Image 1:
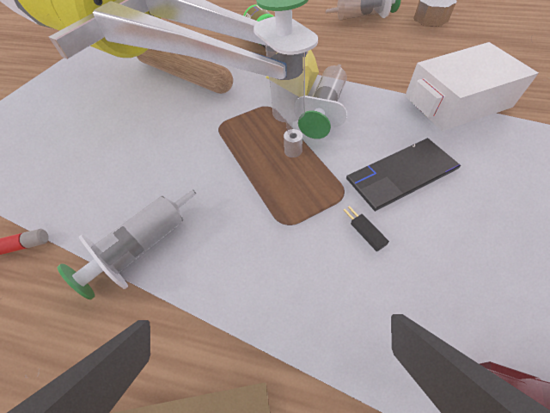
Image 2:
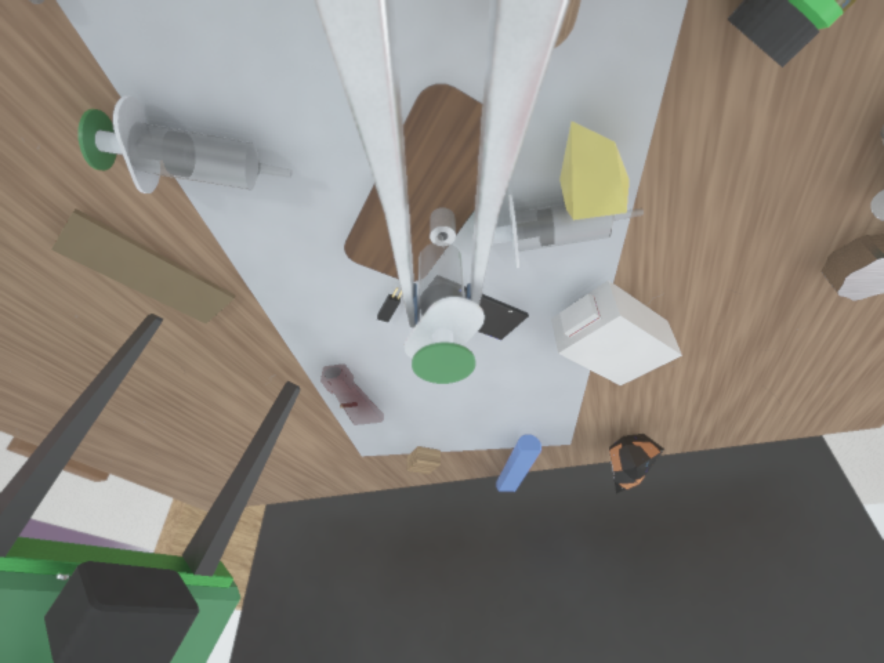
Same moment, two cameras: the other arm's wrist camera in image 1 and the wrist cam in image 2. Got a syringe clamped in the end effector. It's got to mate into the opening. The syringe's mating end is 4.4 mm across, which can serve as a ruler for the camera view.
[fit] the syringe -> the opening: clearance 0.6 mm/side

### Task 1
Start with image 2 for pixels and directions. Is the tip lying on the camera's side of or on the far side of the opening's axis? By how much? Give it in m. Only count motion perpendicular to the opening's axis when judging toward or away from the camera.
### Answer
0.0015 m to the camera's side
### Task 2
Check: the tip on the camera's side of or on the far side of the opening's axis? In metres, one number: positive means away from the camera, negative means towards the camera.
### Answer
-0.0015
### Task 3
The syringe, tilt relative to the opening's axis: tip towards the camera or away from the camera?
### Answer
away
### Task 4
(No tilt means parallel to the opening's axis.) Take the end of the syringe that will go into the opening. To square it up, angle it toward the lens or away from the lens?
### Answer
Toward the lens
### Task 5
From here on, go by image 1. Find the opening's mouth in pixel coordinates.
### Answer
(293,135)
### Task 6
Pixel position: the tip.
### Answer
(290,133)
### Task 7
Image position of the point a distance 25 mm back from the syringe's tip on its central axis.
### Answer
(288,99)
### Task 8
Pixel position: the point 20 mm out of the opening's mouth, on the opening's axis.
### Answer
(293,110)
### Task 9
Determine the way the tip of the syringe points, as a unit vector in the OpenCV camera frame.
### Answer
[0.08, 0.59, 0.81]
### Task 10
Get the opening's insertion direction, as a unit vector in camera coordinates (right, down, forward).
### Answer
[0.05, 0.55, 0.83]
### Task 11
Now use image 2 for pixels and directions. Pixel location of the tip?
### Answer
(439,237)
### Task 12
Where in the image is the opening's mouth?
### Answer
(442,236)
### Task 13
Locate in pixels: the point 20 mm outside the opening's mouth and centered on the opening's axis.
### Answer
(443,264)
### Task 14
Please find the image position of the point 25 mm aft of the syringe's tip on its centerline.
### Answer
(440,271)
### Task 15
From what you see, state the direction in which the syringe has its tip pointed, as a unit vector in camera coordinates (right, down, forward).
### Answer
[-0.02, -0.75, 0.66]
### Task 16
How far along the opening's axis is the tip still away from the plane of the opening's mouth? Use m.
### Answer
0.0026 m
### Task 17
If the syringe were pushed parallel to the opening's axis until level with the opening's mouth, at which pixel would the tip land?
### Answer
(439,234)
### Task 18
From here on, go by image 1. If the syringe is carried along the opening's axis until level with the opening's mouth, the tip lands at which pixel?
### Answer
(290,136)
